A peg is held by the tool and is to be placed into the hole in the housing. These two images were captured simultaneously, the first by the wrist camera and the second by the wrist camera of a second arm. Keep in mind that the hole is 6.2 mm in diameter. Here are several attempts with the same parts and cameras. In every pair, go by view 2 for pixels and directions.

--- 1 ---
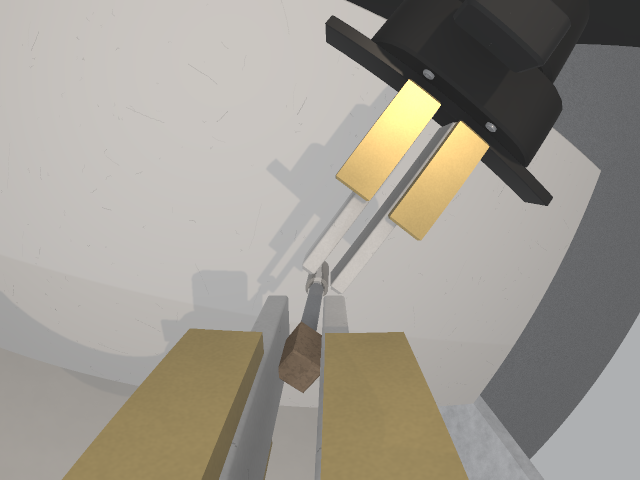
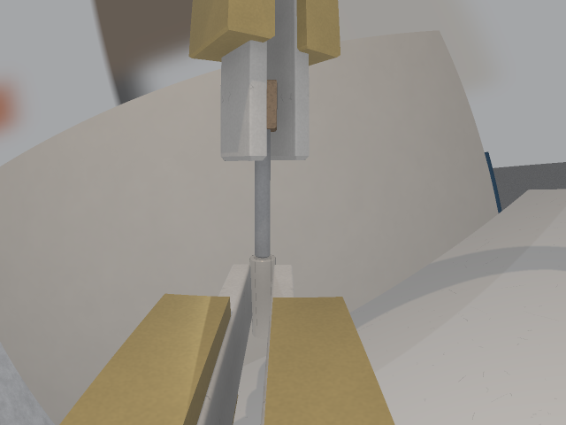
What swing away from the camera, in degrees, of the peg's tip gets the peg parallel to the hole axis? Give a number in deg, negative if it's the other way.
+2
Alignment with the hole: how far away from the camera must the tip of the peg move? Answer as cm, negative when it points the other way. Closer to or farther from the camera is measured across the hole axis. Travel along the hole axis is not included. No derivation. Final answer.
-0.01
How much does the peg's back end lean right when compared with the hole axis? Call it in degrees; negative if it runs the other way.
+1
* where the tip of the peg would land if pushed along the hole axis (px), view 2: [262, 256]
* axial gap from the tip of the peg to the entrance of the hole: 0.03 cm

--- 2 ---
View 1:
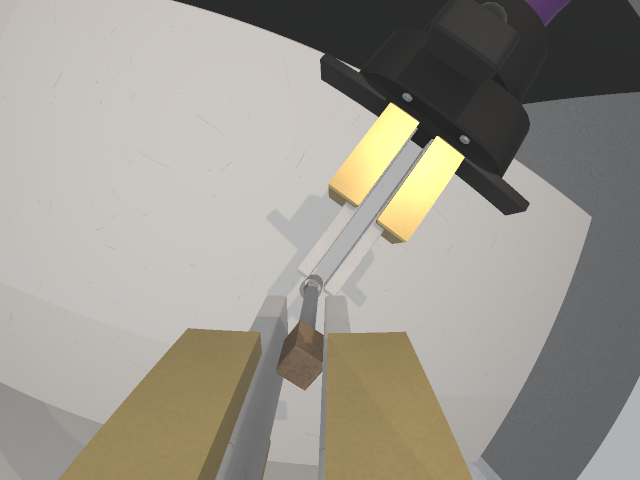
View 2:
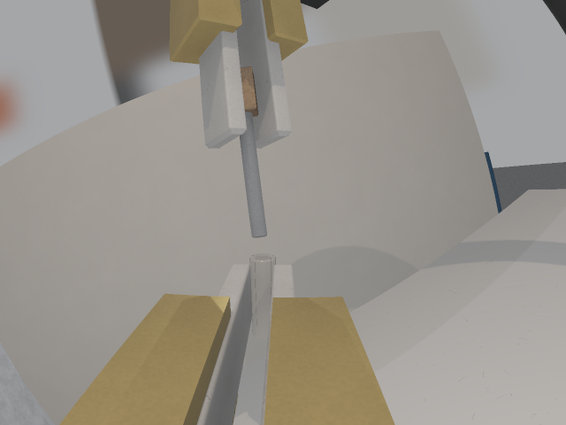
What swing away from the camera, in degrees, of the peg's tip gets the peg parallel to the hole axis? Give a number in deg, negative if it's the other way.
+10
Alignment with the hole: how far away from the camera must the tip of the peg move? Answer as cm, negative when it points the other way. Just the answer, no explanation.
+0.07
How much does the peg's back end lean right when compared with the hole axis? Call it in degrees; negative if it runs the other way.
-7
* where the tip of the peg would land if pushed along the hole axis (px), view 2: [260, 257]
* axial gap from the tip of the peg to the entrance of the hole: 0.79 cm
